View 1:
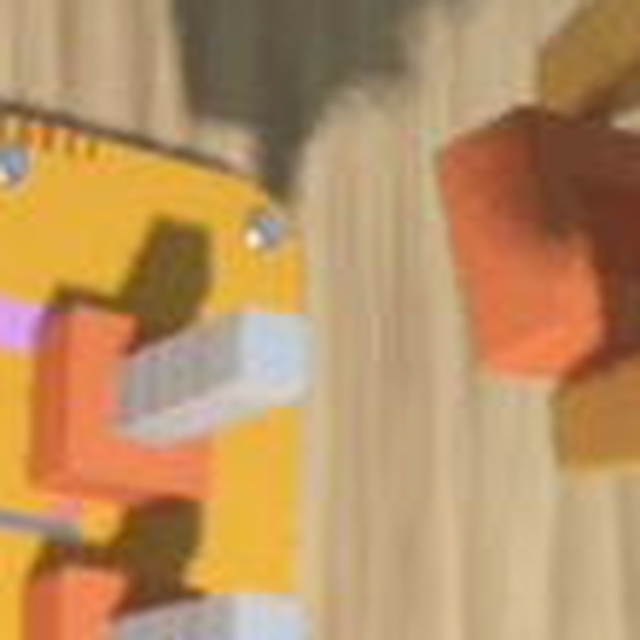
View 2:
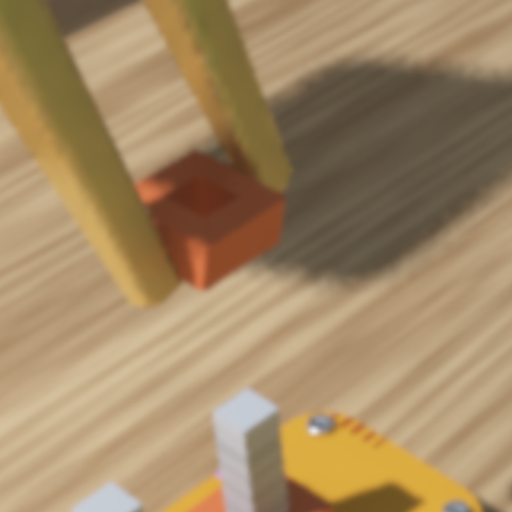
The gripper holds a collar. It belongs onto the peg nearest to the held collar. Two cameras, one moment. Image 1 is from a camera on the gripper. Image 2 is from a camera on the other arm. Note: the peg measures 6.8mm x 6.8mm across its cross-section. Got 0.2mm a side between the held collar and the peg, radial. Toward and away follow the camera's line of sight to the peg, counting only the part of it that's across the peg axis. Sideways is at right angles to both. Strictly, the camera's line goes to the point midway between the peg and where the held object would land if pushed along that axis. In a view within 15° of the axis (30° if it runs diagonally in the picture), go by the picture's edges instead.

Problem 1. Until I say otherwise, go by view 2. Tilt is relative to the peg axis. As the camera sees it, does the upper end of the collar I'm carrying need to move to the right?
No
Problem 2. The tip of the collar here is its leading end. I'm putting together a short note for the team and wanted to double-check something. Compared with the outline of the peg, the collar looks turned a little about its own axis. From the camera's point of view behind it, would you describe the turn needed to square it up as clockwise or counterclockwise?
Clockwise
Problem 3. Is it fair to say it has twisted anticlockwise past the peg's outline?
Yes
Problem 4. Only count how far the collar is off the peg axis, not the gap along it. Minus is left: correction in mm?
3.8 mm
